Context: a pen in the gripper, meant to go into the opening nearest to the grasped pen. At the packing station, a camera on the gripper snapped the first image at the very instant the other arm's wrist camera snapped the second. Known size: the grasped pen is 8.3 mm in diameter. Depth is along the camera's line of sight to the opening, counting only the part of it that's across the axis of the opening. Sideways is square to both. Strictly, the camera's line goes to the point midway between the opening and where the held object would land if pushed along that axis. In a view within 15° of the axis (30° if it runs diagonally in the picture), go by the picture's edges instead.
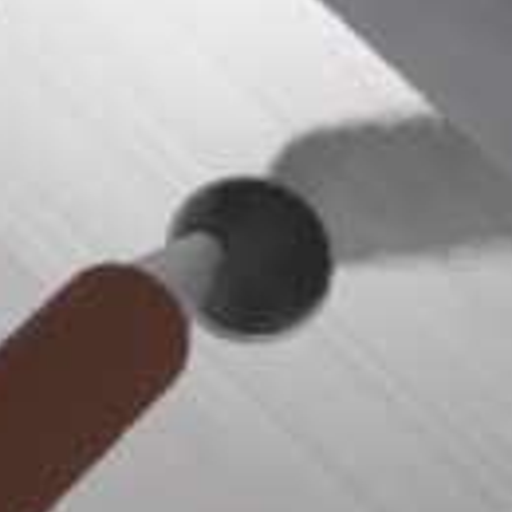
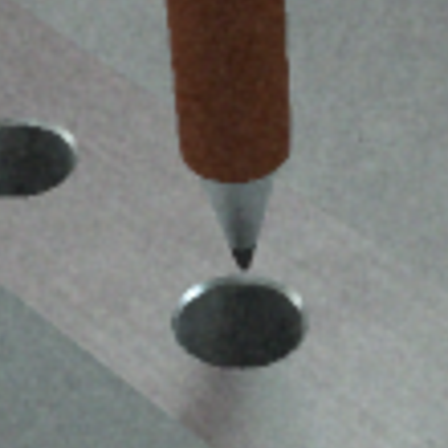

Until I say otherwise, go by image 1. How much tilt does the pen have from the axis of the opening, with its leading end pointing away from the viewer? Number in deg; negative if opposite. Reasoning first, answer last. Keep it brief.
If it were straight, the pen would be seen about 33° from end-on
It's seen about 36° from end-on
Its tail end leans 36 - 33 = 3° away from the viewer, so its leading end points toward the viewer
Answer: -3

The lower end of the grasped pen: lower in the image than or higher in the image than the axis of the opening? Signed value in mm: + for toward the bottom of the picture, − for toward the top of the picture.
-2.3

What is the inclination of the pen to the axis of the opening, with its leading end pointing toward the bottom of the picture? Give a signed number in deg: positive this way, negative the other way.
-1

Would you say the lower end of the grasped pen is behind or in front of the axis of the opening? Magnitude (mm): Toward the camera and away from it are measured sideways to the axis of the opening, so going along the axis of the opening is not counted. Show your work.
Image 1: leading end at [227, 228], opening at [246, 262]
Image 2: leading end at [244, 267], opening at [240, 321]
Let g be the gap along the axis, d the offset away from image 1's camera, and s the offset downward in image 1
s ≈ -2.3 mm
In image 1 it looks -0.5 mm out along the axis: 0.55 g + 0.84 d + 0.01 s = -0.5
In image 2 it looks 4.2 mm out along the axis: 0.73 g - 0.43 d - 0.53 s = 4.2
Solving: g = 2.7 mm, d = -2.3 mm
Answer: 2.3 mm in front

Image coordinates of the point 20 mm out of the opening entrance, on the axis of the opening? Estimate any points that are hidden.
[90, 414]

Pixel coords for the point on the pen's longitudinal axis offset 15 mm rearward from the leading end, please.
[100, 352]

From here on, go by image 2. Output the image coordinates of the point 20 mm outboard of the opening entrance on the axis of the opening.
[236, 118]

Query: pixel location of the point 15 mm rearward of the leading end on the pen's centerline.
[234, 121]

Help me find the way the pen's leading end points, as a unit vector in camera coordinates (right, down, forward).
[0.01, 0.69, 0.73]

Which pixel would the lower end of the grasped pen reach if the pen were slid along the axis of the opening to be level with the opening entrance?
[244, 292]

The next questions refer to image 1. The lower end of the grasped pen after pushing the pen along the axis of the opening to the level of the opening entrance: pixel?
[246, 209]

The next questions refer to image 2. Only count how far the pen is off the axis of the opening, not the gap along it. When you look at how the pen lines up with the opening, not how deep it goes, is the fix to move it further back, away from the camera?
No
